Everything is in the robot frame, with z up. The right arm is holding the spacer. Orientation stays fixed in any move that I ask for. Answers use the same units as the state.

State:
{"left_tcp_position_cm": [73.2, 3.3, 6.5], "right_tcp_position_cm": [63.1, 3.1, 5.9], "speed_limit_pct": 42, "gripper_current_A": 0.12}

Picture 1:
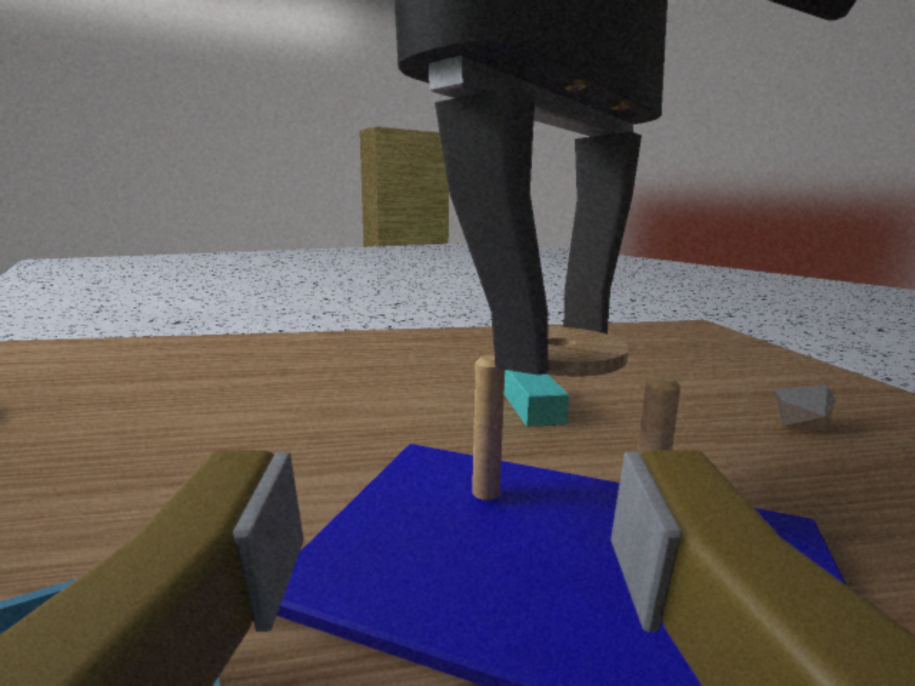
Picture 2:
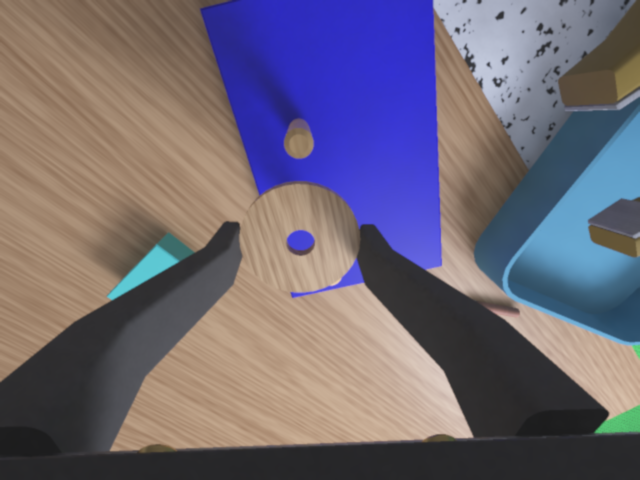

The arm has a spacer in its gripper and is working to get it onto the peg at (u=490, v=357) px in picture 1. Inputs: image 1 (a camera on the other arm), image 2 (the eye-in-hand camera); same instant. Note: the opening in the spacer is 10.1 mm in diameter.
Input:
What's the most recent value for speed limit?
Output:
42%
